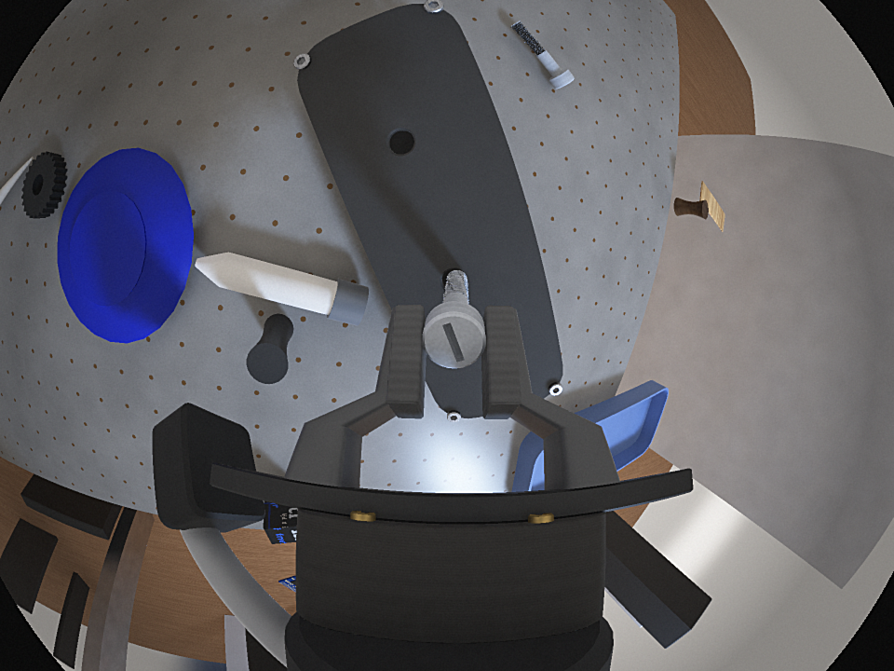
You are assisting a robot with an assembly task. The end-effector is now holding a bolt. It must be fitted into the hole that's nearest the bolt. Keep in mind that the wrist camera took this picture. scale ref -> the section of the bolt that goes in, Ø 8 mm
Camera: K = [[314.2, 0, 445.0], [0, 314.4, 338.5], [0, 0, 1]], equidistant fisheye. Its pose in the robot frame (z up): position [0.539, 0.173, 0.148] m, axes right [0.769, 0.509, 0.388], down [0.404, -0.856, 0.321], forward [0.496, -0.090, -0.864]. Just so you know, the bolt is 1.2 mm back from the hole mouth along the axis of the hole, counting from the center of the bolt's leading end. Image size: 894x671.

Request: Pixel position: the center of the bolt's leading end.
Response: (456, 279)

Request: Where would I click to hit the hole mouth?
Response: (453, 280)

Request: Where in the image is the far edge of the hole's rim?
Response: (454, 292)

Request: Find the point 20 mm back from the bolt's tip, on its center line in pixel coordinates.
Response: (456, 298)

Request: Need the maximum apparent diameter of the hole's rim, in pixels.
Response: 24

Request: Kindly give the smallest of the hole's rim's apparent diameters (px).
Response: 22

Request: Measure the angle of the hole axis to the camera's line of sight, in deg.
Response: 19

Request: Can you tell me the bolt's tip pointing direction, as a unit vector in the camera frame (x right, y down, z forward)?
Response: [0.05, -0.47, 0.88]

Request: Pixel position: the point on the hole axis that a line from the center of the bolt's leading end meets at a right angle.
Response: (453, 282)

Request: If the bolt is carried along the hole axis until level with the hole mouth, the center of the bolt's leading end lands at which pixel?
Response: (456, 278)

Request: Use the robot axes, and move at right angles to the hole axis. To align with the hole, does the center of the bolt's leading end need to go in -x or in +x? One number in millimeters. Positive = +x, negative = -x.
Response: -0.3

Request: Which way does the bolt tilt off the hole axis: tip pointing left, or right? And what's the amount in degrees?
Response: 1° right

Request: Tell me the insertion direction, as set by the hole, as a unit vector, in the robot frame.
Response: [0.25, 0.35, -0.90]

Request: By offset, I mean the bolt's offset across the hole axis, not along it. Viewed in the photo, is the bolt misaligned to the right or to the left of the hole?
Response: Right

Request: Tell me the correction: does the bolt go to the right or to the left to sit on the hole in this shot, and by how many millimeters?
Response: To the left, 1.2 millimeters

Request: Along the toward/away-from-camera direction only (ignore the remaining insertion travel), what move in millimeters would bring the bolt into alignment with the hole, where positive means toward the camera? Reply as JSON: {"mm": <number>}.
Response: {"mm": -0.9}

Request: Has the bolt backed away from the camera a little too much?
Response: No

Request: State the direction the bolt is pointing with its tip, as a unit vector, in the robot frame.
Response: [0.28, 0.35, -0.89]

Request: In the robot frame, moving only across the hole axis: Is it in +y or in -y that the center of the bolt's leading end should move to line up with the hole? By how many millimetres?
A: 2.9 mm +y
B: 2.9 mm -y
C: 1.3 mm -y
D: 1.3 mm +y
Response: C

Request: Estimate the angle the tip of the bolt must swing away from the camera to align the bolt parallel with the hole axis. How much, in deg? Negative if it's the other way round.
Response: -1

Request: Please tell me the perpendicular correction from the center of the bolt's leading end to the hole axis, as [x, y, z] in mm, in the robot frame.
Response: [-0.3, -1.3, -0.6]
